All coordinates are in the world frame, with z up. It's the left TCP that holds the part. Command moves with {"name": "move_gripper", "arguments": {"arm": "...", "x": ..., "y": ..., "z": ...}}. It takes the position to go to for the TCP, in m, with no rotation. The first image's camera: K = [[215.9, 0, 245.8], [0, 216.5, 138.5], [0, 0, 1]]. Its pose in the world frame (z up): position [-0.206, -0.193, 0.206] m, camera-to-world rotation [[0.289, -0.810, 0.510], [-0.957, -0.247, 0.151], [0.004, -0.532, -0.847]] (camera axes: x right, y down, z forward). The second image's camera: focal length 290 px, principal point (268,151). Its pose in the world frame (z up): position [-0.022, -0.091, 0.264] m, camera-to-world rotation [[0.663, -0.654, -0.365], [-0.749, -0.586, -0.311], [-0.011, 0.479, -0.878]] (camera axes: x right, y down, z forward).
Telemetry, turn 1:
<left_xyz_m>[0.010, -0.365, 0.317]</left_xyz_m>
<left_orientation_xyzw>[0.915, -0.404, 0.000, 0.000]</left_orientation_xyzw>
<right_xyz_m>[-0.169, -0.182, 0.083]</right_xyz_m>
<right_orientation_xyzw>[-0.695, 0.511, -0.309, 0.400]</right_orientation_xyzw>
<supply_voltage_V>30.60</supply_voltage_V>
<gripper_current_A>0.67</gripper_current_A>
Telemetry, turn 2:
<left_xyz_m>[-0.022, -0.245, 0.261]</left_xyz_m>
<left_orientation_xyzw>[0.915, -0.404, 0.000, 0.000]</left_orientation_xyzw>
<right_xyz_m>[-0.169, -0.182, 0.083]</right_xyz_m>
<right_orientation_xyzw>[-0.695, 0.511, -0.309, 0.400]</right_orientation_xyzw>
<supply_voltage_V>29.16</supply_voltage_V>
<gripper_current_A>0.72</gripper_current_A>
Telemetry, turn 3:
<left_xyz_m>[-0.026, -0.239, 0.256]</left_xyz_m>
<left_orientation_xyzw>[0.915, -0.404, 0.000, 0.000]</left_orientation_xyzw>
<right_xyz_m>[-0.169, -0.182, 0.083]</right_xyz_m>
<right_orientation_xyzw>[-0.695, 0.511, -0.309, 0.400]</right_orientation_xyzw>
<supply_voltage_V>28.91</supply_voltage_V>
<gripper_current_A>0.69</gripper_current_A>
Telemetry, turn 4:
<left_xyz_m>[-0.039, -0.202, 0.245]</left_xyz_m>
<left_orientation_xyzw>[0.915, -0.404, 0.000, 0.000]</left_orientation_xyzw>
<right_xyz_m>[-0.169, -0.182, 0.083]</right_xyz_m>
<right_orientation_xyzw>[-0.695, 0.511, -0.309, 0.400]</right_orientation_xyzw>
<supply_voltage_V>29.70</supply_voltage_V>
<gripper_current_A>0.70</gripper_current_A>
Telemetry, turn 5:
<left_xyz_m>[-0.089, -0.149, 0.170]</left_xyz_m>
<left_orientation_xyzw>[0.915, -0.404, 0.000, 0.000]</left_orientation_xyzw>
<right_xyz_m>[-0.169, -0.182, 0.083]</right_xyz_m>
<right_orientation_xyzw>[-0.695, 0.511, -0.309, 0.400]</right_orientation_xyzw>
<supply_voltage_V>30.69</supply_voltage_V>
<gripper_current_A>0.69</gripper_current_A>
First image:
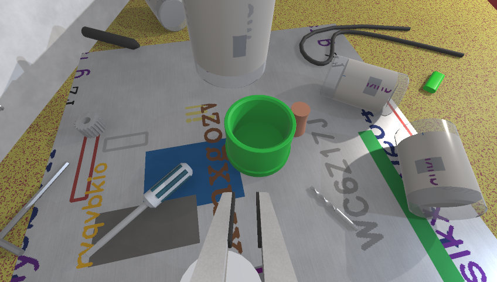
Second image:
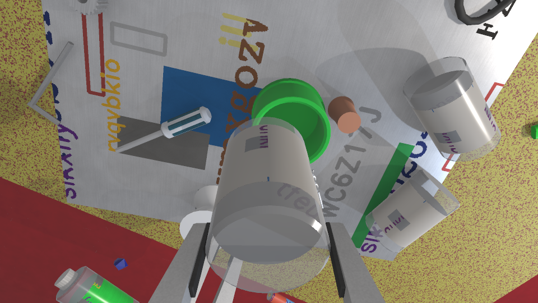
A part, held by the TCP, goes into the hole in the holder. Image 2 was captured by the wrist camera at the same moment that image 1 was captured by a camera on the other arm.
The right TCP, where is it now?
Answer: [-0.169, -0.182, 0.083]
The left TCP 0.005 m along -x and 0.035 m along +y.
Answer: {"name": "move_gripper", "arguments": {"arm": "left", "x": -0.094, "y": -0.114, "z": 0.170}}
